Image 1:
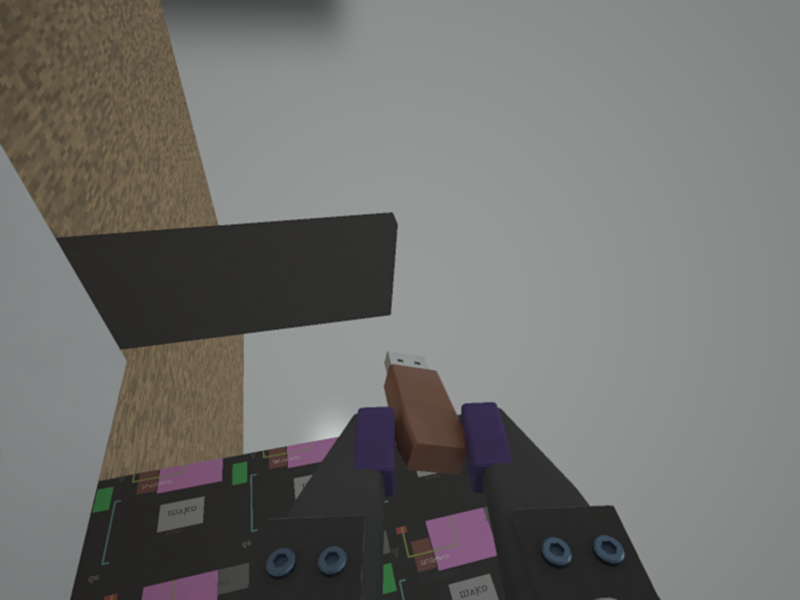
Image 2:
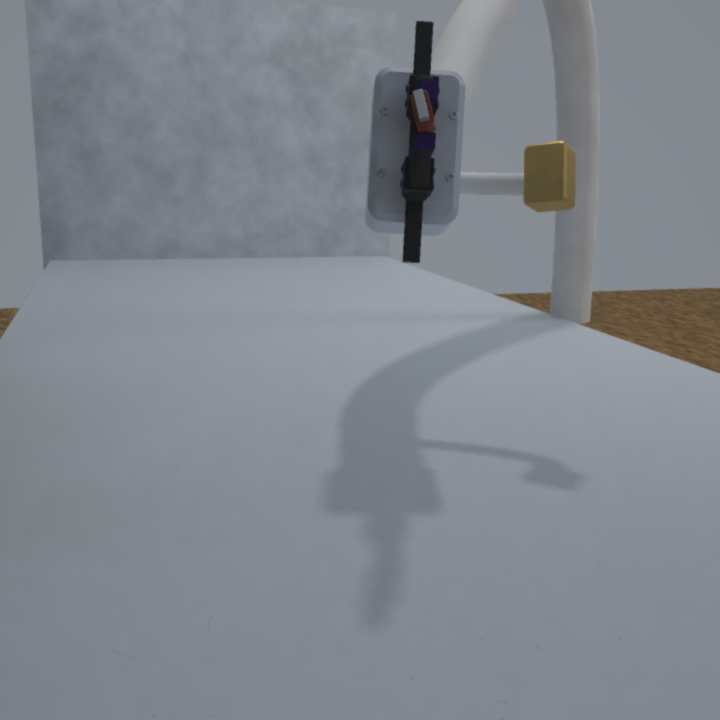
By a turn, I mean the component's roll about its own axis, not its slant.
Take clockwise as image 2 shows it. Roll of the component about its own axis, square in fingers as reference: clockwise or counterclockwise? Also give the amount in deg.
counterclockwise, 17 degrees

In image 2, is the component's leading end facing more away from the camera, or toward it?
toward

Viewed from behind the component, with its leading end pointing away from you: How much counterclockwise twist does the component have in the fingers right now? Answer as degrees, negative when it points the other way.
-17

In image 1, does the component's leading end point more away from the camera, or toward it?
away
